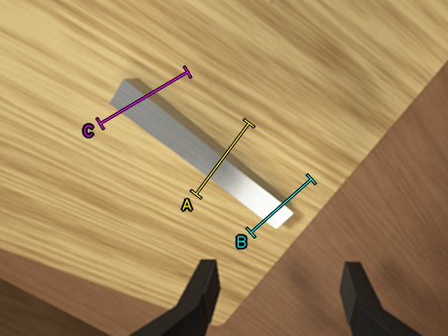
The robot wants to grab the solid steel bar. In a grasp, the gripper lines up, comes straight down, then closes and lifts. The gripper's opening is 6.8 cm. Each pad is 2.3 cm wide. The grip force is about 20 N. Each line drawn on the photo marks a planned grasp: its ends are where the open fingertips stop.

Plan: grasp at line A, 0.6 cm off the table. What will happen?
It's held firmly, and lifts cleanly.
